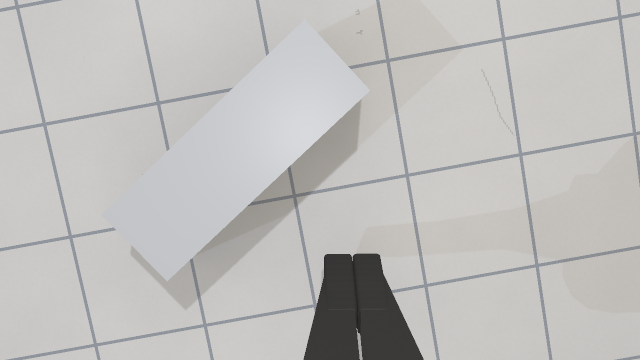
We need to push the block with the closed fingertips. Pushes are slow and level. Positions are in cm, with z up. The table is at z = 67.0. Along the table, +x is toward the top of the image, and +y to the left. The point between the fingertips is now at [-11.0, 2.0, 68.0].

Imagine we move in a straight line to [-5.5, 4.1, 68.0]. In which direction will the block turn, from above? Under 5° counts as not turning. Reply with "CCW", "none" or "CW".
CCW
